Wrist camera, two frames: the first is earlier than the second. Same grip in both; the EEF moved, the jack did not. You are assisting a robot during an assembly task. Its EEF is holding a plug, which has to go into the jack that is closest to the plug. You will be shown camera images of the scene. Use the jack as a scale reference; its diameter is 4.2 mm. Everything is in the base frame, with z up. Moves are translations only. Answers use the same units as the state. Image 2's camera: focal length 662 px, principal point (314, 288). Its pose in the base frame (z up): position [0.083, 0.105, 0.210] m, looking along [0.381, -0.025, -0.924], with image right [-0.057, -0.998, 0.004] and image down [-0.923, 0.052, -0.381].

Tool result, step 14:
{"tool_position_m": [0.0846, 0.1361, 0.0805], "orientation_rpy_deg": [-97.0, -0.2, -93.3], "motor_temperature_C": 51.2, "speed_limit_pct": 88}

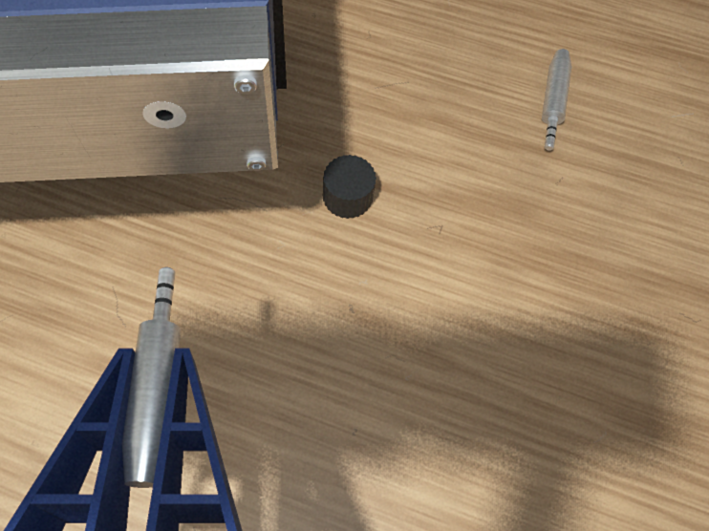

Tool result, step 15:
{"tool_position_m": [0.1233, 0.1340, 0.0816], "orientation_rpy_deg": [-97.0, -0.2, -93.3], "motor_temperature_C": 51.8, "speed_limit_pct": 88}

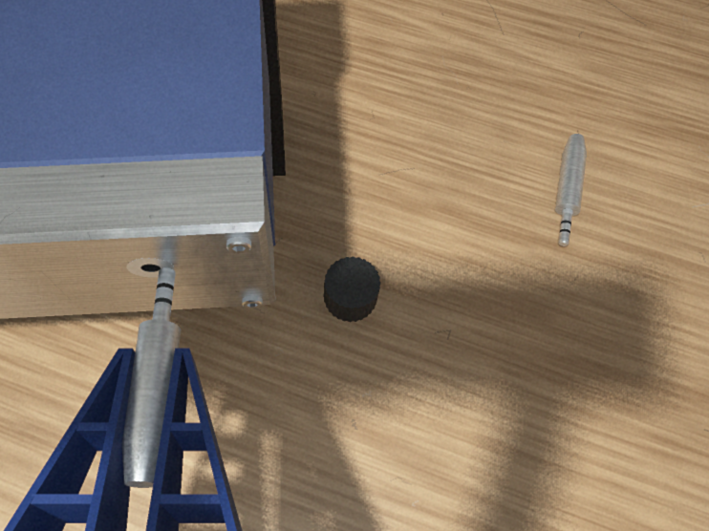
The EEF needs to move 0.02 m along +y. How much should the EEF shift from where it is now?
[0.0000, 0.0200, 0.0000]
